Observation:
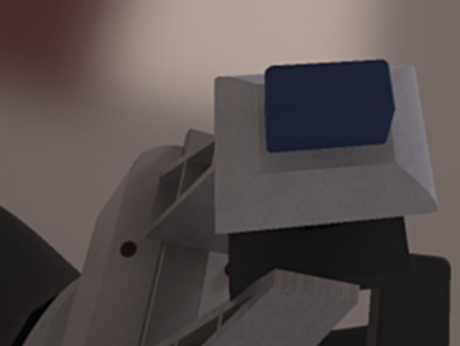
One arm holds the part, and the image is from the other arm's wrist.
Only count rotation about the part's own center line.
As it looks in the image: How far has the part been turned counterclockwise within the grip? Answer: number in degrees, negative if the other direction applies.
+11
